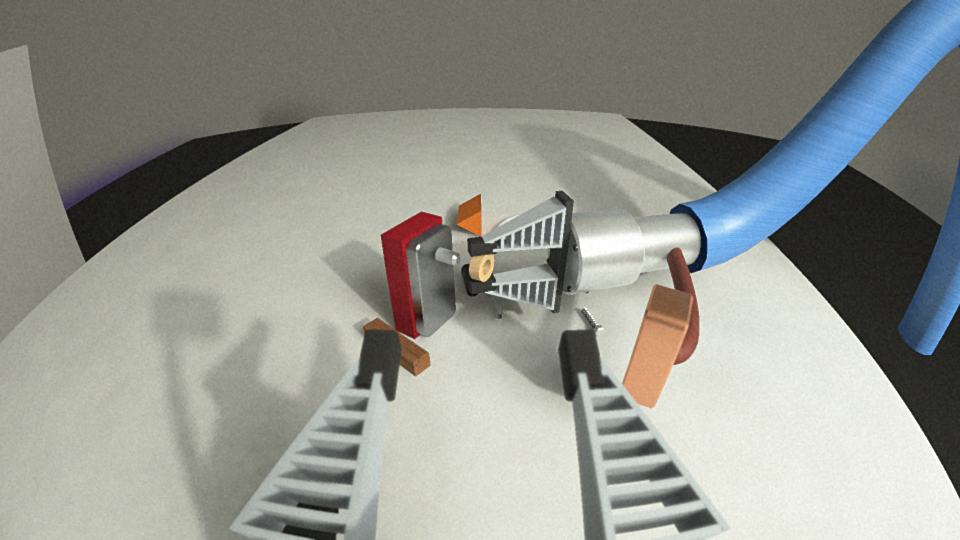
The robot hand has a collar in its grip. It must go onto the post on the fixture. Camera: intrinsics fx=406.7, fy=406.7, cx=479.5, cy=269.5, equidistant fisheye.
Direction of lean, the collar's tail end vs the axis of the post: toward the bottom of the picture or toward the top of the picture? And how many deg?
Up, 2°

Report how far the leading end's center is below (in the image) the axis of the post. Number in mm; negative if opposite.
-1.0

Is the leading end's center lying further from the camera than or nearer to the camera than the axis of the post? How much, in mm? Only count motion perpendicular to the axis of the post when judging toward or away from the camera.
Further, 0.4 mm

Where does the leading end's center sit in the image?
(476, 264)

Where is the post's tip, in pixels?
(458, 260)

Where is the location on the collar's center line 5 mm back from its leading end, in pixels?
(483, 266)

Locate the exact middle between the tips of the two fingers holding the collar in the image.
(469, 266)

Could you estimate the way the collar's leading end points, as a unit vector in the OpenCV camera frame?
[-0.85, -0.25, 0.46]

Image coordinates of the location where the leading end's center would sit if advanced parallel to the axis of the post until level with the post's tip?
(459, 258)
